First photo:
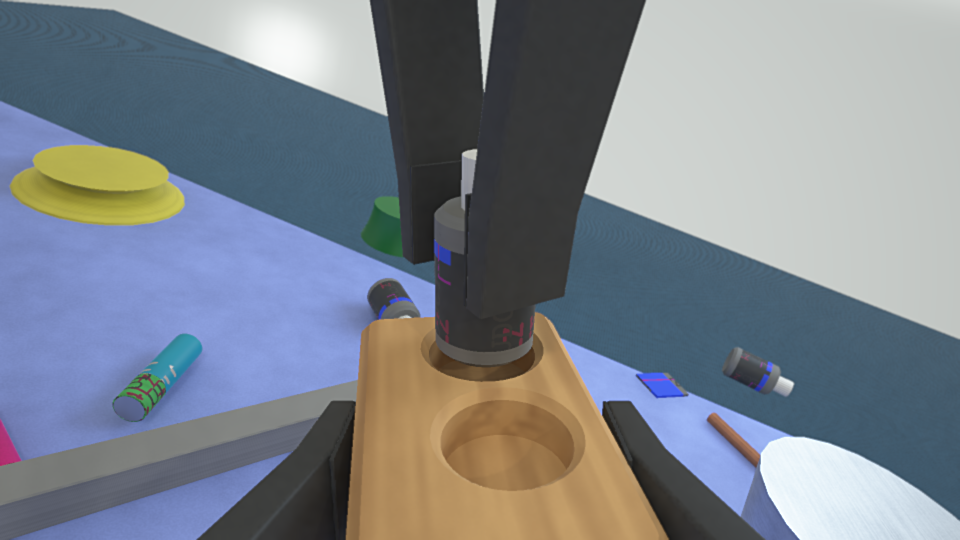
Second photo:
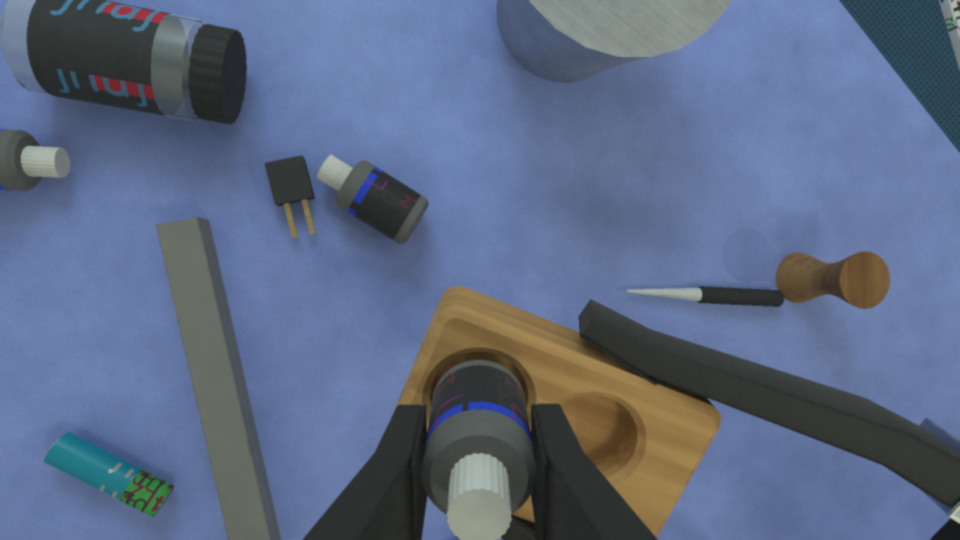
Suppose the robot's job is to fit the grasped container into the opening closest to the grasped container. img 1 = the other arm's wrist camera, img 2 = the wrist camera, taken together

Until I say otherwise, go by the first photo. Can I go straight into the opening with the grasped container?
Yes. It's lined up and straight, so guide it straight in.
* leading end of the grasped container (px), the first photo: (483, 344)
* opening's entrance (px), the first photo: (482, 346)
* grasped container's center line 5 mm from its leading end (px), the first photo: (484, 327)
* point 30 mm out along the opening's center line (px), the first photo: (485, 234)
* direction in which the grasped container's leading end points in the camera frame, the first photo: [-0.03, 0.91, 0.40]
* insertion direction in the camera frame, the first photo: [-0.03, 0.91, 0.40]
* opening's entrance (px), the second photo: (479, 400)
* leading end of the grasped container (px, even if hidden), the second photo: (478, 399)
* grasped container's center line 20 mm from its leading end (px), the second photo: (478, 438)
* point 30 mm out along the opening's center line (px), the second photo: (479, 463)
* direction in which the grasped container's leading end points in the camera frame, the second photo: [-0.01, -0.24, 0.97]
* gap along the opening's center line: 0.2 mm
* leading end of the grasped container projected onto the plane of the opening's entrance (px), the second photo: (478, 399)
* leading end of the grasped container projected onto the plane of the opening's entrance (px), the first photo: (483, 345)

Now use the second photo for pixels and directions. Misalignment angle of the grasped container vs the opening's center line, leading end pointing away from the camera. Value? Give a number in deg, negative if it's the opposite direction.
0.0
